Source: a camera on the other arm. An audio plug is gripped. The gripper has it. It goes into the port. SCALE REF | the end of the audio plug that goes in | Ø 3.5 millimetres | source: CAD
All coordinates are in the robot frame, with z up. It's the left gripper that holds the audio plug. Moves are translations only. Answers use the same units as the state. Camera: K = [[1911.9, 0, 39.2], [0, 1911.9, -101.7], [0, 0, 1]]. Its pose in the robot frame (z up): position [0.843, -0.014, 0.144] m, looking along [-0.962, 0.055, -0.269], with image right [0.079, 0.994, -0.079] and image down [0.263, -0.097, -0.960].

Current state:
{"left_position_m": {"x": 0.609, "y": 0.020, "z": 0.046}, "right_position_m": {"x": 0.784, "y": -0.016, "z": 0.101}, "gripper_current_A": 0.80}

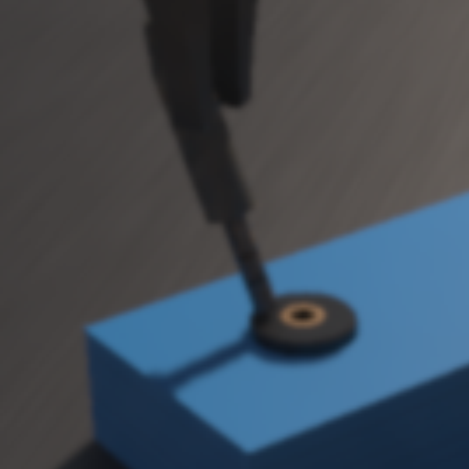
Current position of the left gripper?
{"x": 0.609, "y": 0.020, "z": 0.046}

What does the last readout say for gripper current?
0.80 A

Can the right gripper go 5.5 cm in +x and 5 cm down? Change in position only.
{"x": 0.055, "y": 0.000, "z": -0.050}
